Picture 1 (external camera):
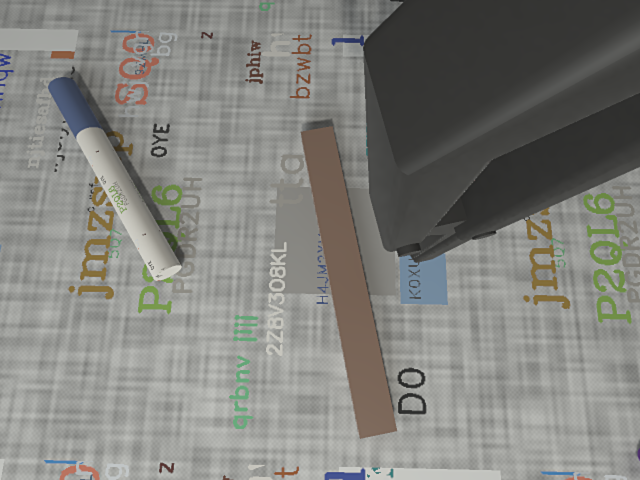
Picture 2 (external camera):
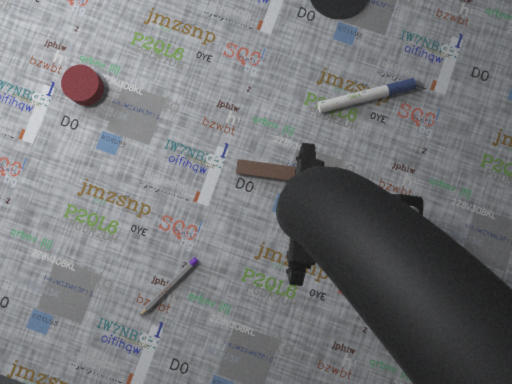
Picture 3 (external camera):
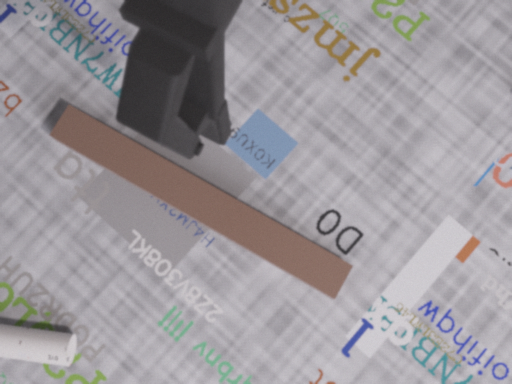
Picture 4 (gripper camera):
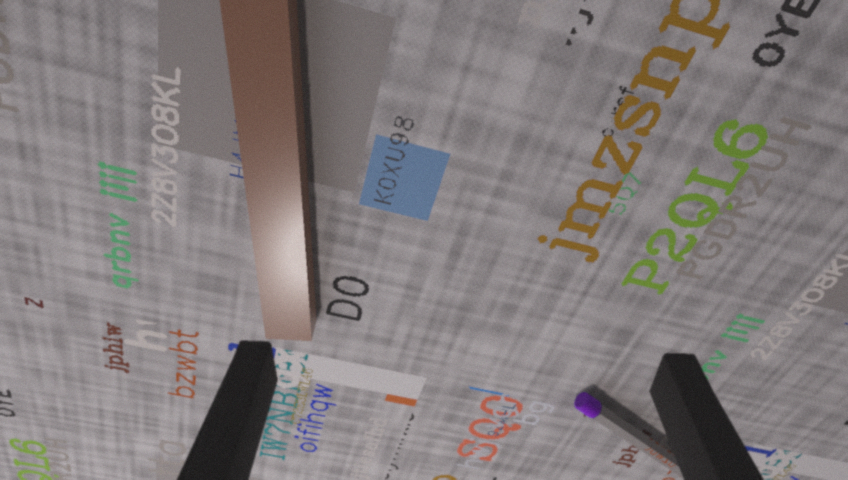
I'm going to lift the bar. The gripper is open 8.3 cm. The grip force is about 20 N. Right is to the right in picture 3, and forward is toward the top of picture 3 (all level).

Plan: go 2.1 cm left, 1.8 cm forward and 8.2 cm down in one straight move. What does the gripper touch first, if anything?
Nothing
